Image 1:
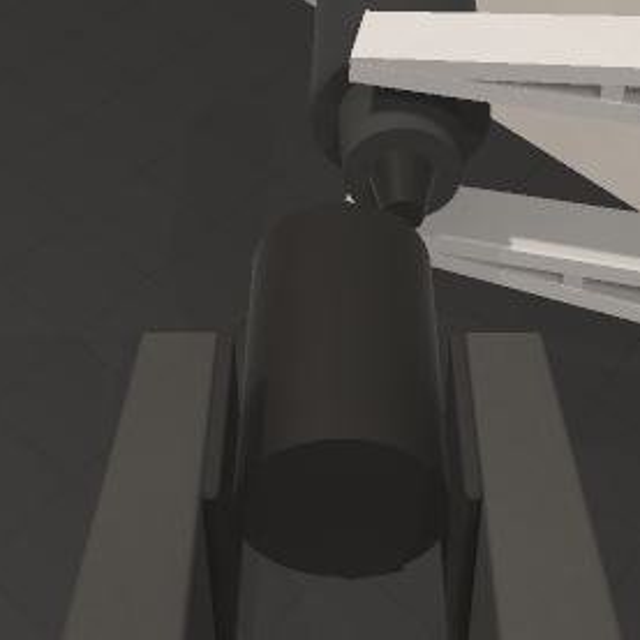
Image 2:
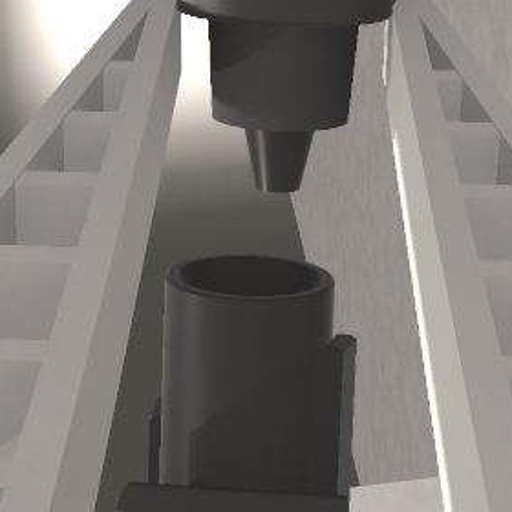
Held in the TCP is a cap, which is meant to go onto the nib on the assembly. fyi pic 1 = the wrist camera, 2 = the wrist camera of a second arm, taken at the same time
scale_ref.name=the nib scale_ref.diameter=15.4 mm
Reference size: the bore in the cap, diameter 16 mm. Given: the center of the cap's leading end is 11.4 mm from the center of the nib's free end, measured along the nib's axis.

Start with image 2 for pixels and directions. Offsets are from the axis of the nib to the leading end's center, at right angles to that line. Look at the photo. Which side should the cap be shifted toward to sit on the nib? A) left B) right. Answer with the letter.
B
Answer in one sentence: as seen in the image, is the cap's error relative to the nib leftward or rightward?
Its error is leftward.
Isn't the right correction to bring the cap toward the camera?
Yes
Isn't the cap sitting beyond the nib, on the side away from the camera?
Yes
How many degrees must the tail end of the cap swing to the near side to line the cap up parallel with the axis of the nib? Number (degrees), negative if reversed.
-1
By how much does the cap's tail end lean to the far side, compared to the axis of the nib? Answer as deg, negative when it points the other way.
-1
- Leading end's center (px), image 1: (341, 267)
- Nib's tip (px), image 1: (403, 216)
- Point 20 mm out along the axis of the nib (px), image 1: (409, 350)
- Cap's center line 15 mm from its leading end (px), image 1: (341, 379)
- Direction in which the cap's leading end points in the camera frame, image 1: [0.00, -0.55, 0.83]
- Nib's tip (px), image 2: (277, 187)
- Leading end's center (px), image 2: (250, 275)
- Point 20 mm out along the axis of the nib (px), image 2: (270, 374)
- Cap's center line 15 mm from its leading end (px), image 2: (245, 408)
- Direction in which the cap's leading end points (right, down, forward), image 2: [0.03, -0.99, -0.13]
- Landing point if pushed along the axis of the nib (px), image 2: (253, 171)
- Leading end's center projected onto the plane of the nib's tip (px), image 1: (343, 195)
